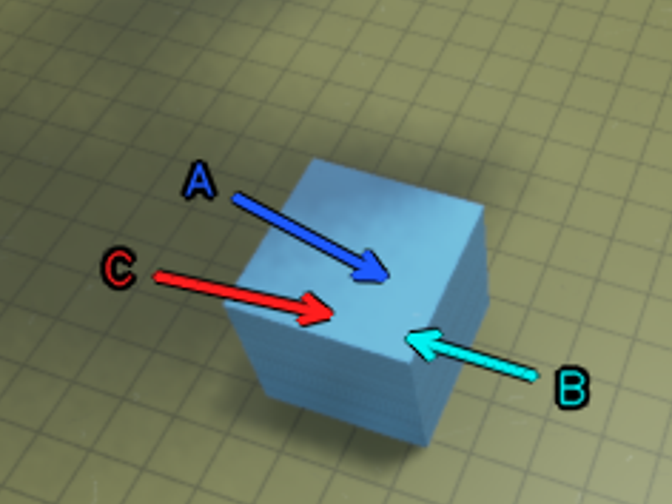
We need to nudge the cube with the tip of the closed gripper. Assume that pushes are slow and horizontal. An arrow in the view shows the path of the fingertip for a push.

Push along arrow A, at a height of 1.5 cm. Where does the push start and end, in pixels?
From (236, 198) to (381, 275)

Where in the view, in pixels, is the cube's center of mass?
(370, 304)

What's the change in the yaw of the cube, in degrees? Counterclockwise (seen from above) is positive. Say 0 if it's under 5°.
-33
